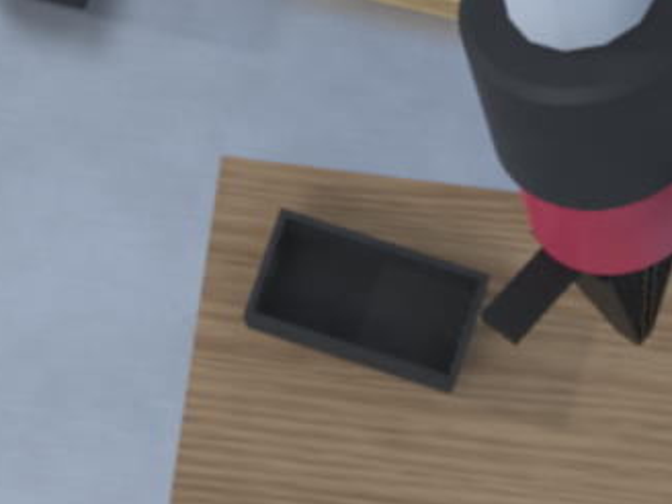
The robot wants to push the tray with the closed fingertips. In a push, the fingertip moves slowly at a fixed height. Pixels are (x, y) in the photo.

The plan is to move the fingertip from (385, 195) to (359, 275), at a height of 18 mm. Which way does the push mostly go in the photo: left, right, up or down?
down

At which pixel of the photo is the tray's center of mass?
(366, 303)

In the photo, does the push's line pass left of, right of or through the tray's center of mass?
Left of it

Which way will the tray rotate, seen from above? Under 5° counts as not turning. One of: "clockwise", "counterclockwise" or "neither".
counterclockwise
